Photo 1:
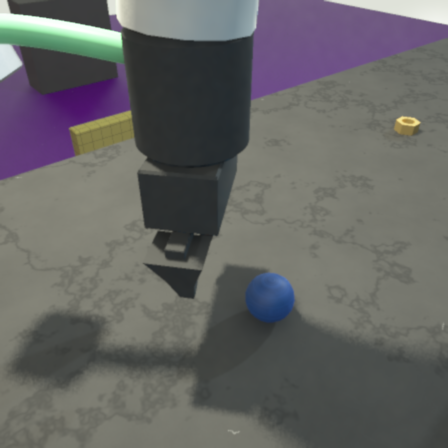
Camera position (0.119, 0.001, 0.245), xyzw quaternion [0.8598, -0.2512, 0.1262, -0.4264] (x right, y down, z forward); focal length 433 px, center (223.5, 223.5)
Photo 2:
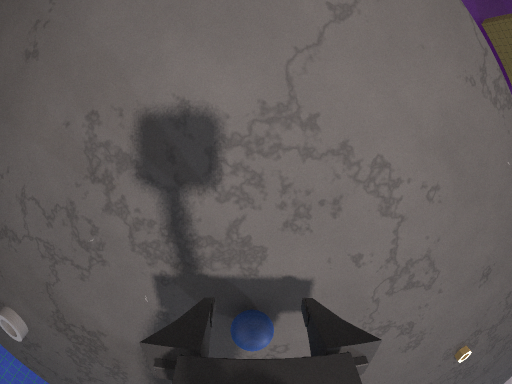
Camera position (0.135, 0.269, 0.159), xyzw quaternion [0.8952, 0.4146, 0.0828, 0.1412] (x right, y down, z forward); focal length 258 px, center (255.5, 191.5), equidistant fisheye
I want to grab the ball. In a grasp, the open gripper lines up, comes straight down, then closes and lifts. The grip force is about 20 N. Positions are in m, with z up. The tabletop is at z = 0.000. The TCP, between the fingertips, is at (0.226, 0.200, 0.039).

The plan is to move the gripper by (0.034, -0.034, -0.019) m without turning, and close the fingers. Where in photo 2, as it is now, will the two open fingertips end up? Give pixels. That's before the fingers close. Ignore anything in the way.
(217, 328) and (286, 329)

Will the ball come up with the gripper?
Yes.

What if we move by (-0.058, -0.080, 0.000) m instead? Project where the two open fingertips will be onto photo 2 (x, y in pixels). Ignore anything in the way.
(85, 296) and (150, 308)

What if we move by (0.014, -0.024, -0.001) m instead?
(204, 327) and (283, 329)

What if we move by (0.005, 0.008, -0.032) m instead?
(233, 270) and (307, 271)
